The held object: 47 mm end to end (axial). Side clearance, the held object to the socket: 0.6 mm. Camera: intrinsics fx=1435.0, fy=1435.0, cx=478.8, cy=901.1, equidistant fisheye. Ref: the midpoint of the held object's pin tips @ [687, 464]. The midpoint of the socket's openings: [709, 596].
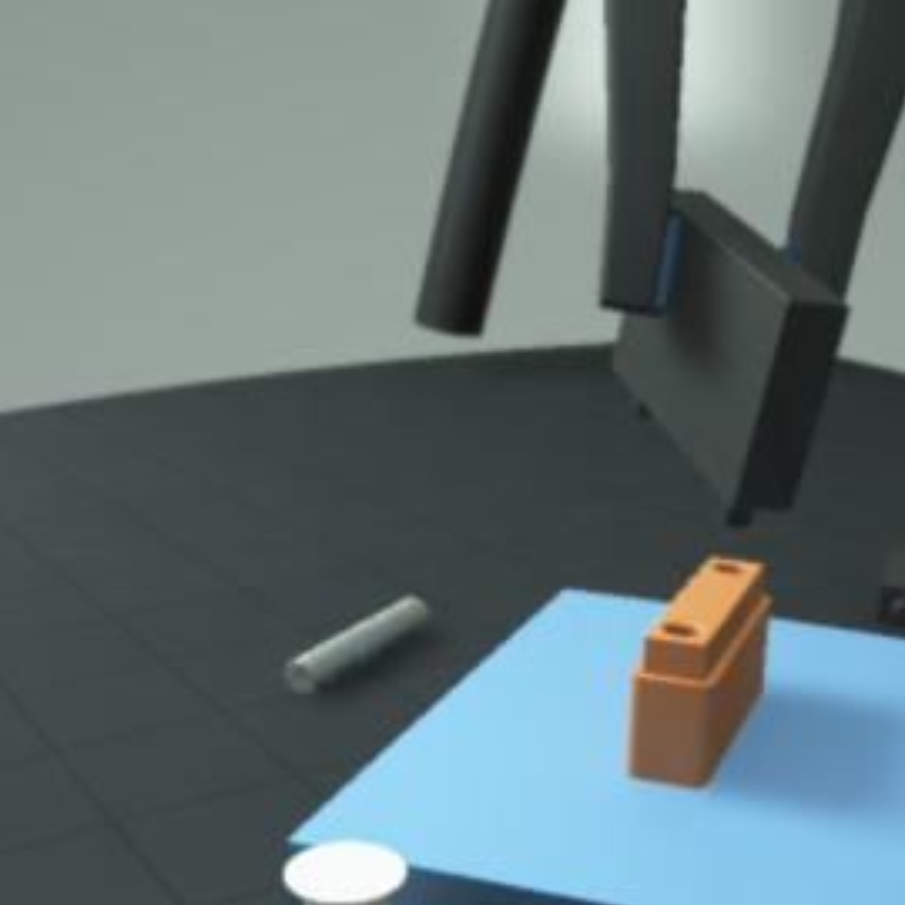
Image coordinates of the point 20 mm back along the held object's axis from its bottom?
[710, 372]
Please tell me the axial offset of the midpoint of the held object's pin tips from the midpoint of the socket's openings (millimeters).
28.2
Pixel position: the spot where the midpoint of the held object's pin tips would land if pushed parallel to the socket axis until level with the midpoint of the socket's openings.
[679, 600]
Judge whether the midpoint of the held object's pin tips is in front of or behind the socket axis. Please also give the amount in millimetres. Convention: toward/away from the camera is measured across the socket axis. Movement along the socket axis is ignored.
Can't tell exactly from this view: somewhere between 8.0 mm in front and 2.0 mm behind. I'd look again from closer, or from another side.
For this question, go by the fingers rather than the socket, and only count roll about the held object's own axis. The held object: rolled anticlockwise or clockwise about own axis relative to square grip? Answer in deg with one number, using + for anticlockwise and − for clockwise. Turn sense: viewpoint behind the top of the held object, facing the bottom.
+22
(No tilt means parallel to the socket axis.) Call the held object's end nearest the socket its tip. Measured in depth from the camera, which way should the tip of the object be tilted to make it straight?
Toward the camera
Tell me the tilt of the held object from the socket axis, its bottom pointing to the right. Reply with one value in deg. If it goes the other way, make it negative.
-10
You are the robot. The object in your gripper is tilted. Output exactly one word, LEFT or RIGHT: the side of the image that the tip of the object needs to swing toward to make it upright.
RIGHT
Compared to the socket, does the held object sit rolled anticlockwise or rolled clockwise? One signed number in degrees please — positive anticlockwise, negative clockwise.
+39
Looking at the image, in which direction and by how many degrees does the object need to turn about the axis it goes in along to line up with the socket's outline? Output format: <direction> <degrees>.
clockwise 39
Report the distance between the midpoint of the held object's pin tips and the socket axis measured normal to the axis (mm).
7.3
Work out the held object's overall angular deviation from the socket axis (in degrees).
16
